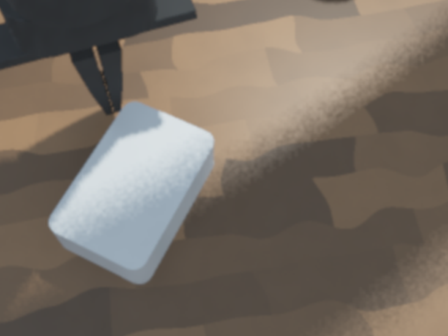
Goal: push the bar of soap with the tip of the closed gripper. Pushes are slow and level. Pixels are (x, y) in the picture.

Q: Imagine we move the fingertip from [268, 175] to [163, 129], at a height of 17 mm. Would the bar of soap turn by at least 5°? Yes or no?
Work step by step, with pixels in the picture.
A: In the picture, it goes mostly left.
The center of mass is at [137, 189]. Projected to the push's height, it's at [135, 185].
The push's line passes above the center of mass.
Pushing left, above the center of mass, turns it counterclockwise.
Answer: Yes
